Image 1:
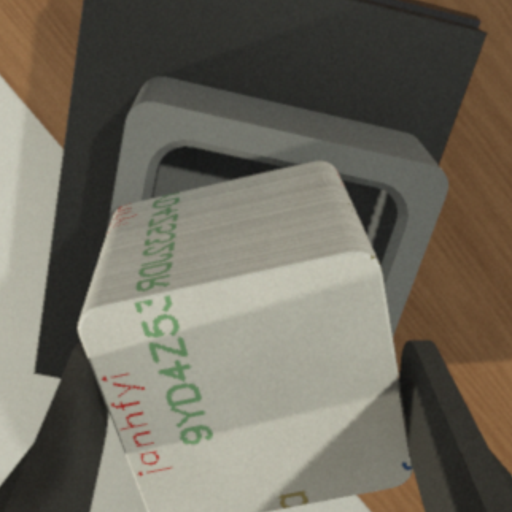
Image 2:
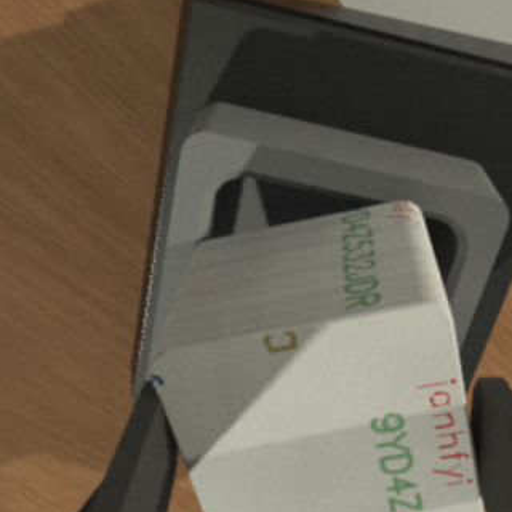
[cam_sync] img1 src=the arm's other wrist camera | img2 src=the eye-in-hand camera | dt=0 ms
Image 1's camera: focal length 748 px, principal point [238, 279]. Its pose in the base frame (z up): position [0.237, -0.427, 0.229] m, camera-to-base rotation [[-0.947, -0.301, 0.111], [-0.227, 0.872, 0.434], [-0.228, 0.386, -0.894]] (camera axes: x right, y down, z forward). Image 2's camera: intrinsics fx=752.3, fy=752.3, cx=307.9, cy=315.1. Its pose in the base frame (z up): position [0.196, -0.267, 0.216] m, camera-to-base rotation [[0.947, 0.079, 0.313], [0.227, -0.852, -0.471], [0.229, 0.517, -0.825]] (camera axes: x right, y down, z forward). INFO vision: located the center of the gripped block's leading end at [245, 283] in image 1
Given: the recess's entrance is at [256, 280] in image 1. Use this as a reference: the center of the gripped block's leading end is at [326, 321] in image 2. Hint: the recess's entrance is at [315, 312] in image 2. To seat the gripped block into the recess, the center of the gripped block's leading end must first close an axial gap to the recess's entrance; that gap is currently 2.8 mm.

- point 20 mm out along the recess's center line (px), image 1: [259, 322]
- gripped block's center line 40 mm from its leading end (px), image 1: [253, 380]
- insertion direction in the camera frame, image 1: [-0.01, -0.45, 0.89]
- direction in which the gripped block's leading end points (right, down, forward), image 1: [-0.03, -0.45, 0.89]
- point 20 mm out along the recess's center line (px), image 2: [315, 357]
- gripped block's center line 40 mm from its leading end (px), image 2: [325, 424]
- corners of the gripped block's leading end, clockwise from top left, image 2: [189, 243], [418, 195], [451, 391], [249, 426]
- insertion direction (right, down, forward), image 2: [0.00, -0.48, 0.88]
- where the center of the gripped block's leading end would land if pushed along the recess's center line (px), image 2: [326, 315]
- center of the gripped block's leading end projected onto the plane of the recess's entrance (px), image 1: [245, 277]

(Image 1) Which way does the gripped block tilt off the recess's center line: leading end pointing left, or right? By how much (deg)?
left, 1 degree

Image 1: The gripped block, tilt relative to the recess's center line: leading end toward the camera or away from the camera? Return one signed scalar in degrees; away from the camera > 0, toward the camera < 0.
0

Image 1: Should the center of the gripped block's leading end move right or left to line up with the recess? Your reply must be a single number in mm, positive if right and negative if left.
2.7

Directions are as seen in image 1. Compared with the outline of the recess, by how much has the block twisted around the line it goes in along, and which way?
Anticlockwise, 26°.

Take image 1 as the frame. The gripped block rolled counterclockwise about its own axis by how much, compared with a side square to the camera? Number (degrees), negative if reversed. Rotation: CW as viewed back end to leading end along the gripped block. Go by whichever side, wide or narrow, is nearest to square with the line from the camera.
9

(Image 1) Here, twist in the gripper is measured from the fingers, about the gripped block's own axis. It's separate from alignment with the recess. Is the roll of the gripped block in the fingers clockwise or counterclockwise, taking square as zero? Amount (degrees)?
counterclockwise, 12 degrees

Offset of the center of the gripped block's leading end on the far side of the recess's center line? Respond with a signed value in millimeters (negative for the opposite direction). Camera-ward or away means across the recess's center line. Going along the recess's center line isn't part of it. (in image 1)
-0.9

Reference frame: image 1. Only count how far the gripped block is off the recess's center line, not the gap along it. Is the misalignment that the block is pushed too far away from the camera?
No
